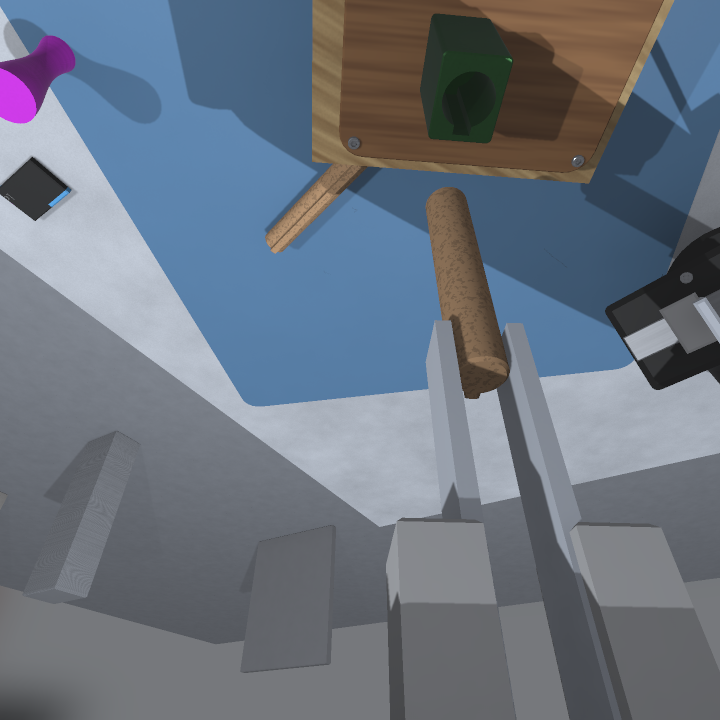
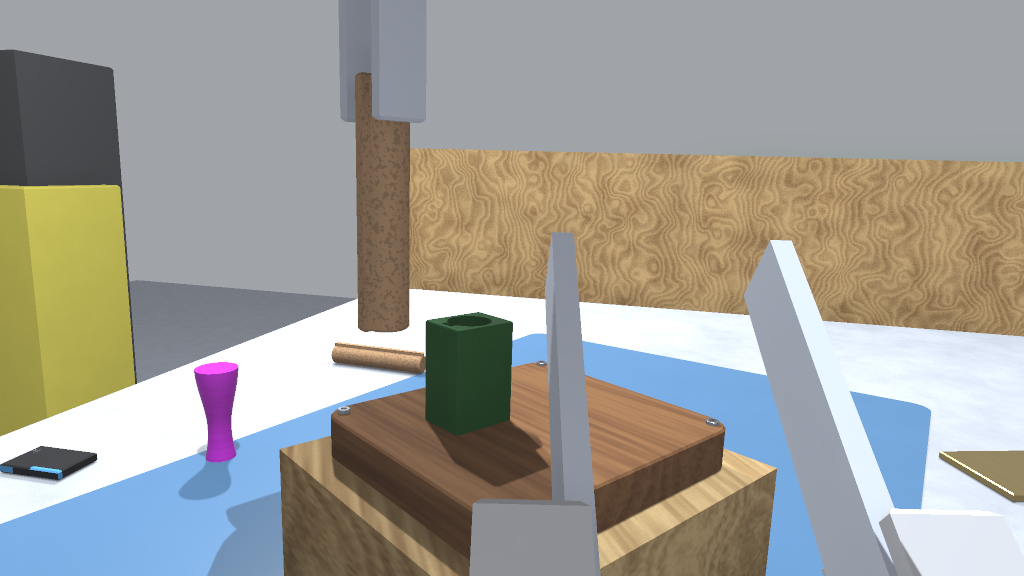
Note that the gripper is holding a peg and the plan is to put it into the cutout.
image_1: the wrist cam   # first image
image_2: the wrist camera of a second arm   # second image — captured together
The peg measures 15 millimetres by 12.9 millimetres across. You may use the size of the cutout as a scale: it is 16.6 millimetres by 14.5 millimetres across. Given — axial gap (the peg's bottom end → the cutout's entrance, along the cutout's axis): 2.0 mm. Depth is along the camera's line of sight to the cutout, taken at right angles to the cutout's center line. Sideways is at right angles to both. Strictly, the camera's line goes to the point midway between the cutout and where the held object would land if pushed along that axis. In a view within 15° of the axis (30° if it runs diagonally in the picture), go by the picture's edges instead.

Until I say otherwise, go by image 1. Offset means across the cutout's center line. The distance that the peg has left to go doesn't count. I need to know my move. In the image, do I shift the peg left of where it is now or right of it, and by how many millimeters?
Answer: Right of it, 13 mm
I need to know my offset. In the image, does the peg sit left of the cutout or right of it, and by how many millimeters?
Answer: Left of it, 13 mm
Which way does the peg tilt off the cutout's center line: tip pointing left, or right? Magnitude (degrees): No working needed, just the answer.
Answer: 0°
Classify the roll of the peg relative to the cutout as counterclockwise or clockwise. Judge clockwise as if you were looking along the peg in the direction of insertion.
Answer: counterclockwise
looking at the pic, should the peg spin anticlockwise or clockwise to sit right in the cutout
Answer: clockwise
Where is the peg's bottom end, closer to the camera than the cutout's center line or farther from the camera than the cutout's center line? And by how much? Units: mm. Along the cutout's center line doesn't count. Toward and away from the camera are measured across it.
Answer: farther, 27 mm
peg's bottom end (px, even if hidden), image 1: (445, 204)
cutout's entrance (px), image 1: (468, 100)
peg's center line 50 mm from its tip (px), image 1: (467, 314)
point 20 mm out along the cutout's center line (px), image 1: (480, 133)
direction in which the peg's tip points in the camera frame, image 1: [0.01, -0.76, 0.66]
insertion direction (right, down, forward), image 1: [0.01, -0.76, 0.66]
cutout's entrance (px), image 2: (469, 320)
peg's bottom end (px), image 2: (387, 327)
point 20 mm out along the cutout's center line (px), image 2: (470, 259)
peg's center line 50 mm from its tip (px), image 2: (386, 152)
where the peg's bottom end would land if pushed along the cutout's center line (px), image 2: (387, 334)
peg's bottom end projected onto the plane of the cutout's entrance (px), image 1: (445, 200)
